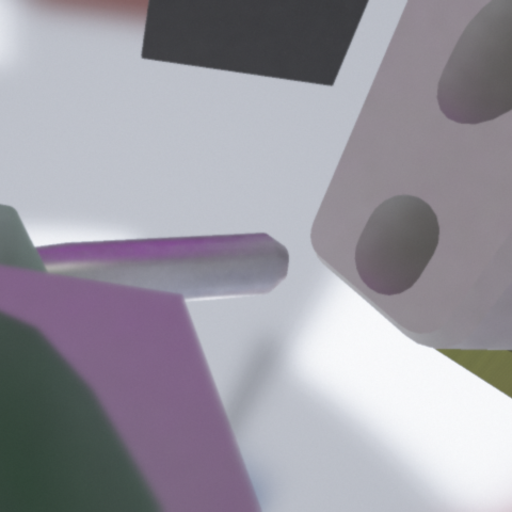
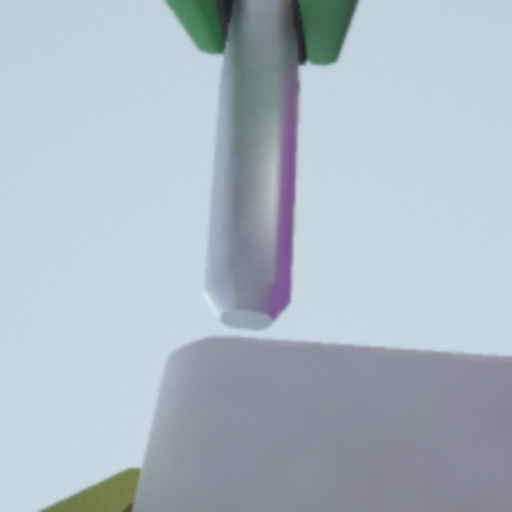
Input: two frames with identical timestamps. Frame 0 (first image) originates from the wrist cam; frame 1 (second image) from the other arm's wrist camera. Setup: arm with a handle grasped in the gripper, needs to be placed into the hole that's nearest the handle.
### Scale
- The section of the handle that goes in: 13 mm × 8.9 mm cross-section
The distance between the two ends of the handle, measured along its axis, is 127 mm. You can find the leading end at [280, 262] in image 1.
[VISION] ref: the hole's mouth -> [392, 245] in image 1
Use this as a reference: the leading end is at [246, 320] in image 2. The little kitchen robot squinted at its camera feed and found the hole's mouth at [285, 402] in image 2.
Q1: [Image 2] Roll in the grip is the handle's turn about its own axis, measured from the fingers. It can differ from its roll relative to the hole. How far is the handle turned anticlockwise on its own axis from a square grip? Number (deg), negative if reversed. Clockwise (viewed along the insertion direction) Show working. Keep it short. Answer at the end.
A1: Across its leading end, its midline runs from [219, 317] to [272, 323]
Square in the fingers, that would run from [219, 320] to [272, 319]
So it's rolled about 14° anticlockwise
Answer: 14
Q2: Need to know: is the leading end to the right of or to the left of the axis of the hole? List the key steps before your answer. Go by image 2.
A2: Leading end at [246, 320], hole at [285, 402]
Gap along the axis ≈ 16.5 mm
Pushed straight in, it lands at [227, 419]
Its miss has a component of 53.9 px to the left
Scale that way ≈ 7.36 px/mm
Offset = 53.9 / 7.36 = 7.3 mm
Answer: Left
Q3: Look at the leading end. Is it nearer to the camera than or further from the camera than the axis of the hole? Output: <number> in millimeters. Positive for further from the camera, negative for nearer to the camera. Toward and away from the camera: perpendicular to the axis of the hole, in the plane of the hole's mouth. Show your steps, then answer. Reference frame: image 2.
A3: Image 2: leading end at [246, 320], hole at [285, 402]
Image 1: leading end at [280, 262], hole at [392, 245]
Let g be the gap along the axis, d the offset away from image 2's camera, and s the offset to the right in image 2
s ≈ -7.3 mm
In image 2 it looks 10.8 mm out along the axis: 0.88 g - 0.48 d - 0.01 s = 10.8
In image 1 it looks 18.3 mm out along the axis: 0.69 g + 0.71 d - 0.16 s = 18.3
Solving: g = 16.6 mm, d = 8.0 mm
Answer: 8.0
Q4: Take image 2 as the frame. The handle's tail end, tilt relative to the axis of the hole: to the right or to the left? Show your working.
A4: Leading end at [246, 320]
50 mm back along its center line: [261, 51]
If it were straight, that would be at [294, 66]
The difference has a component of 33.9 px to the left
At about 6.11 px/mm, that's 33.9 / 6.11 = 5.5 mm
Its tail end leans asin(5.5 / 50) = 6° that way, so its leading end points to the right
Answer: Left
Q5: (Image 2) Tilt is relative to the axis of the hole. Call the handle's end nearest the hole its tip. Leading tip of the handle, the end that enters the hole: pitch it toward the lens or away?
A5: Toward the lens
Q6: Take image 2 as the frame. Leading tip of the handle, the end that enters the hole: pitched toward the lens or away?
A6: Away
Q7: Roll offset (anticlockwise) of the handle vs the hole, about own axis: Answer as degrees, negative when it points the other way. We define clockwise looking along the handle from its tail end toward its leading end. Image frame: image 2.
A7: 14
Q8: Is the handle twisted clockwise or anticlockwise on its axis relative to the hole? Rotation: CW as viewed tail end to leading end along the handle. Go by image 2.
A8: Anticlockwise
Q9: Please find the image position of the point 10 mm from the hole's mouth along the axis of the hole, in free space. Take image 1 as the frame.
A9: [346, 241]
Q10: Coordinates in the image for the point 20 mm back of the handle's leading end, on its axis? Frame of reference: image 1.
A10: [188, 268]
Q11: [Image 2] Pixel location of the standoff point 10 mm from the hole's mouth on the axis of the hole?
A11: [295, 338]
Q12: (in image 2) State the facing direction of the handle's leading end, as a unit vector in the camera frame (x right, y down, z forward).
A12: [-0.03, 0.94, -0.34]
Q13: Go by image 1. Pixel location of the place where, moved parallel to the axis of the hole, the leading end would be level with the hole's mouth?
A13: [349, 267]
